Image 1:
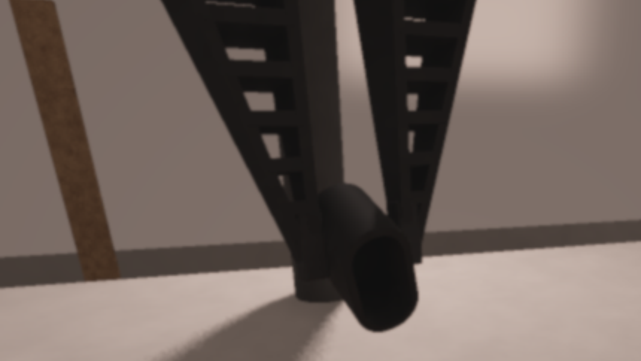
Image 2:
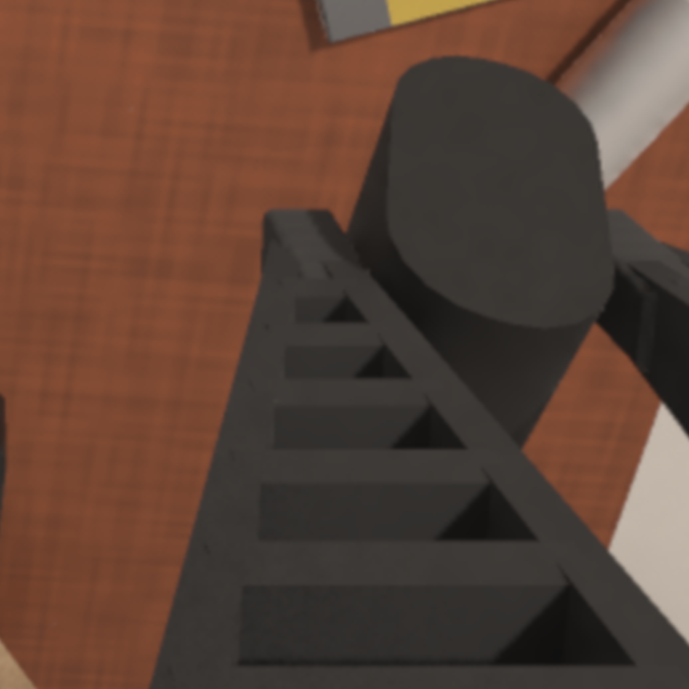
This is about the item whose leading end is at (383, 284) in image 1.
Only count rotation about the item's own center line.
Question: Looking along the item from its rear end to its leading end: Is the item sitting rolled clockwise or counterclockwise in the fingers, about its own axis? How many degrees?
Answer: Clockwise, 16.7 deg
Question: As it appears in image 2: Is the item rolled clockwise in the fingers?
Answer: Yes
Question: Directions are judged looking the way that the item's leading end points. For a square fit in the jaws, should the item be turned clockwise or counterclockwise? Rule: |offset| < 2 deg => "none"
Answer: Counterclockwise
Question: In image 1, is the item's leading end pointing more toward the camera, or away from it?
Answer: Toward
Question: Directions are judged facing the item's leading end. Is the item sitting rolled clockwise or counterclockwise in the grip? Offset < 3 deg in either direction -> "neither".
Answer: Counterclockwise
